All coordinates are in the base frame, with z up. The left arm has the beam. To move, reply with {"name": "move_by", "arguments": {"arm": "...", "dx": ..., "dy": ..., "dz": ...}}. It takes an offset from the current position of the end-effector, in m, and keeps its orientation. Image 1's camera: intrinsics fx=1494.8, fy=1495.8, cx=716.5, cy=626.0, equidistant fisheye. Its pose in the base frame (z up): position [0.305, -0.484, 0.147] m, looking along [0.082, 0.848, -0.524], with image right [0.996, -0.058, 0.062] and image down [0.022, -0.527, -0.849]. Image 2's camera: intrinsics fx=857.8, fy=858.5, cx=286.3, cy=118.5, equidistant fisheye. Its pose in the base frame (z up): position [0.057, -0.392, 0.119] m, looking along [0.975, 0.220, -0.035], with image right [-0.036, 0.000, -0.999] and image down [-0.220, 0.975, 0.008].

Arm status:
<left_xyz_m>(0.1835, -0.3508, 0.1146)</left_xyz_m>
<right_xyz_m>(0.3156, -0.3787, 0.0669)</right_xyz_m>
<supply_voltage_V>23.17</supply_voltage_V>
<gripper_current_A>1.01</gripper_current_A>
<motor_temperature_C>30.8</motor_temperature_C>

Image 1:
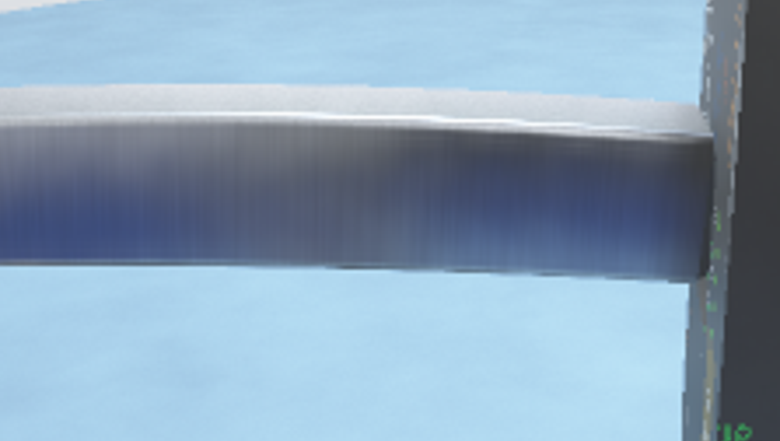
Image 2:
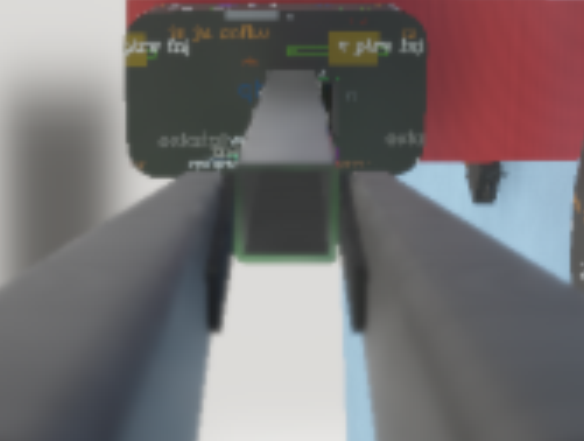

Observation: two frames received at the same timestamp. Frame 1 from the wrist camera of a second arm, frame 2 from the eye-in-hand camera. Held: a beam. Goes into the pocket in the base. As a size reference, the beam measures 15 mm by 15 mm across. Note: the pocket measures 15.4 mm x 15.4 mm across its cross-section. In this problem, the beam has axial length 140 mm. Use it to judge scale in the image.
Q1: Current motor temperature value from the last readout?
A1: 30.8 C

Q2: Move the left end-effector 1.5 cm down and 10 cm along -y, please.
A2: {"name": "move_by", "arguments": {"arm": "left", "dx": 0.0000, "dy": -0.1000, "dz": -0.0150}}
